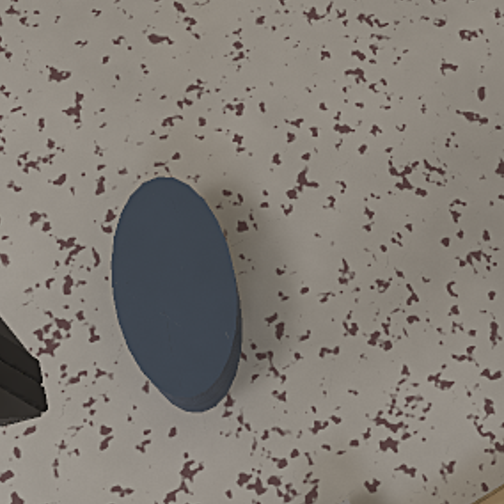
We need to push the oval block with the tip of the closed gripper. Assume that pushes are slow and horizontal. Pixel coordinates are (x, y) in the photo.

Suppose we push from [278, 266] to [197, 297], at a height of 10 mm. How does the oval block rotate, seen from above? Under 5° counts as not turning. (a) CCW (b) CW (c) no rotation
c
